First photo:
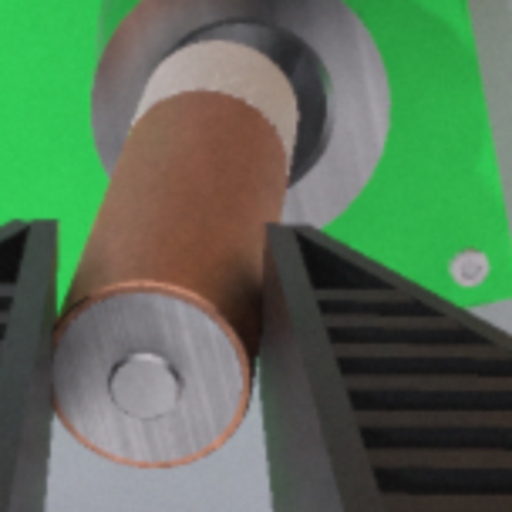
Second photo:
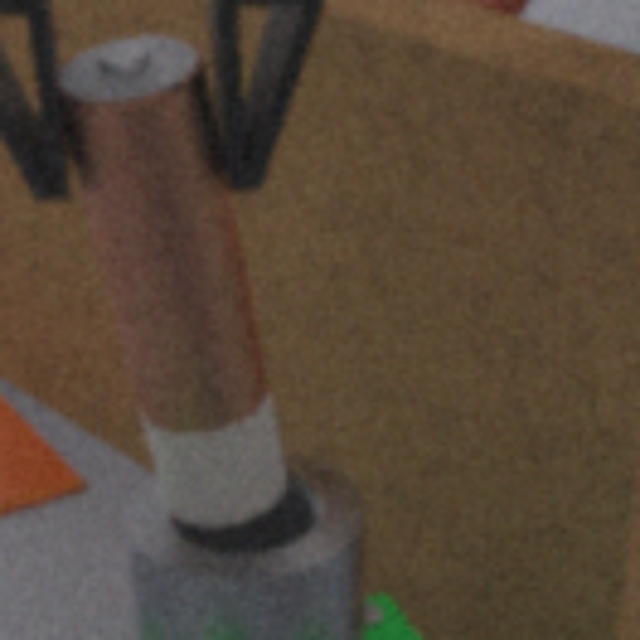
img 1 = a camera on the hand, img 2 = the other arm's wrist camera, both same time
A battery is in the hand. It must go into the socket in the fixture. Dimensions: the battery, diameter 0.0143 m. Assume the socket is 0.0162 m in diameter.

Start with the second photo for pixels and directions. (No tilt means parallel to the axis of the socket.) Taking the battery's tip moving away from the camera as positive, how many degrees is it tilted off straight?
6°
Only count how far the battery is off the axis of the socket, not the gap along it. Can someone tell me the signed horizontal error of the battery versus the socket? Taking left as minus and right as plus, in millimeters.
-2.1 mm
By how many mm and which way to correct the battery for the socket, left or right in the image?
2.1 mm right
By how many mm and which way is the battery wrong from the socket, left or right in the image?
2.1 mm left
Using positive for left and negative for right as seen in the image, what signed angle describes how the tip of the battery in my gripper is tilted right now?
-7°
